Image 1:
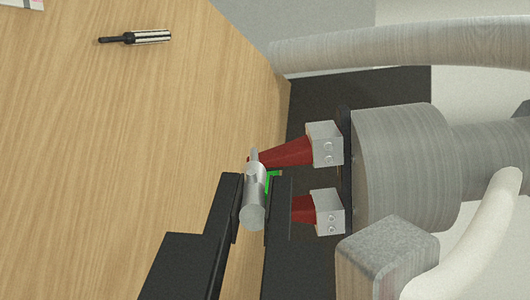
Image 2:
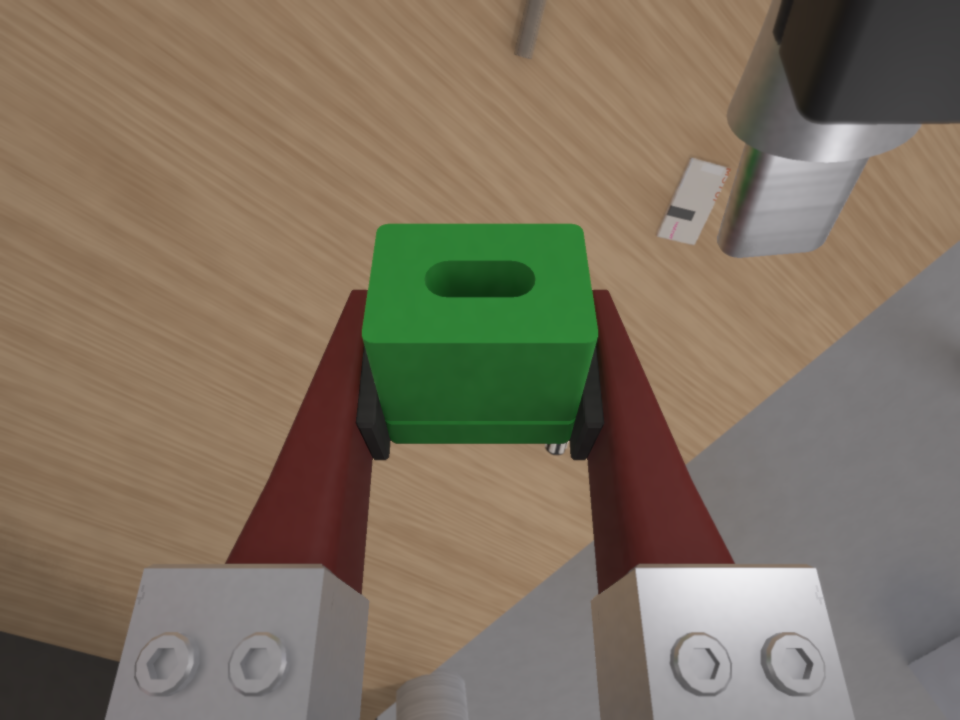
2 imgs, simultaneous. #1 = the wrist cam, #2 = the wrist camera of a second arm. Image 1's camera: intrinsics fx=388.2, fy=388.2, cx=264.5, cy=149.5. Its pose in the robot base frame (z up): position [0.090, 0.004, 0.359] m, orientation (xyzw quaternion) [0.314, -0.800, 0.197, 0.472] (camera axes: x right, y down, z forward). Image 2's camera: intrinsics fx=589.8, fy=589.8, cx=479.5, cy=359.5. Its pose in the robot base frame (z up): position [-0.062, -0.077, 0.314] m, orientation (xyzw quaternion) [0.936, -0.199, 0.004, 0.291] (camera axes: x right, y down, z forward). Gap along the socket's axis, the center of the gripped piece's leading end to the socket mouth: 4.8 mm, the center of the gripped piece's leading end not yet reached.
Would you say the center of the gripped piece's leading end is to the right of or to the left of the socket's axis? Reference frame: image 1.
left
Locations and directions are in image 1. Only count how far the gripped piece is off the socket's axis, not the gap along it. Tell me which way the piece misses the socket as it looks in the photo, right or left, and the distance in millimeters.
Left, 8.2 millimeters
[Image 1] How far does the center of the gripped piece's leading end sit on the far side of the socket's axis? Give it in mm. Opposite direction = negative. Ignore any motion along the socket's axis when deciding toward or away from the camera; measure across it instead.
-29.6
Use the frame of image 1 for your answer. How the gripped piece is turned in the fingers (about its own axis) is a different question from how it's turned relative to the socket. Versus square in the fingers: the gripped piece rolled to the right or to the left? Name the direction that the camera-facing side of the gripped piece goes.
left
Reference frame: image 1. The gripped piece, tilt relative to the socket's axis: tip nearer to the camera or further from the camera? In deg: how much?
7° nearer
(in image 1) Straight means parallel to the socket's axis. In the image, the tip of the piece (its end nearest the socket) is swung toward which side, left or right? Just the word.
left
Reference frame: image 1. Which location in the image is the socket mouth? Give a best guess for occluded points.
(263, 201)
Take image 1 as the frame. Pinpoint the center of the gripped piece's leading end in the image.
(254, 155)
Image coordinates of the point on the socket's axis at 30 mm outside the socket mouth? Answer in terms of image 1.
(259, 235)
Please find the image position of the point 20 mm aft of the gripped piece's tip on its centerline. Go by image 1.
(254, 179)
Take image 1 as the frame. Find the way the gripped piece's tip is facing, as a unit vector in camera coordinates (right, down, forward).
[-0.02, -0.53, 0.85]
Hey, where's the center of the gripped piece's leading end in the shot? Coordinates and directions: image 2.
(769, 241)
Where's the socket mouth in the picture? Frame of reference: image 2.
(479, 278)
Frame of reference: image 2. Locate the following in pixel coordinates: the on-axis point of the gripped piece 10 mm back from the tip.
(799, 166)
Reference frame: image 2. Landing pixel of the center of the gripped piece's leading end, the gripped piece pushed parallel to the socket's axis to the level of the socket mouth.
(751, 272)
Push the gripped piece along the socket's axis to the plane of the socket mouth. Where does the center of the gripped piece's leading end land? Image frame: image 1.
(255, 151)
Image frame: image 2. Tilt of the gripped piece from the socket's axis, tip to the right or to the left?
right
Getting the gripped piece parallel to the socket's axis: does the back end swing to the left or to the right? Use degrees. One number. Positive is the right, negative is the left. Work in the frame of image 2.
6
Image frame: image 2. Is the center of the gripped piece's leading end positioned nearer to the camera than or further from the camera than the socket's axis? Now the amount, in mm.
10.6 mm further
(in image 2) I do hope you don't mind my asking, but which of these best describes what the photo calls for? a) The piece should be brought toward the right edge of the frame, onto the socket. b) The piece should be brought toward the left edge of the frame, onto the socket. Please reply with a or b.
b
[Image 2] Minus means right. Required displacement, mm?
28.8 mm
